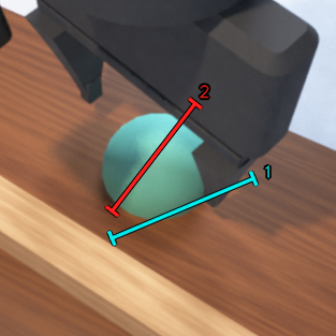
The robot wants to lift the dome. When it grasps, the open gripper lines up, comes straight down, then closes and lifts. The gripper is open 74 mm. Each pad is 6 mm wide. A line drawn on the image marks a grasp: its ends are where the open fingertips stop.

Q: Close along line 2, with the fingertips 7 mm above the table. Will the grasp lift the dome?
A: Yes.
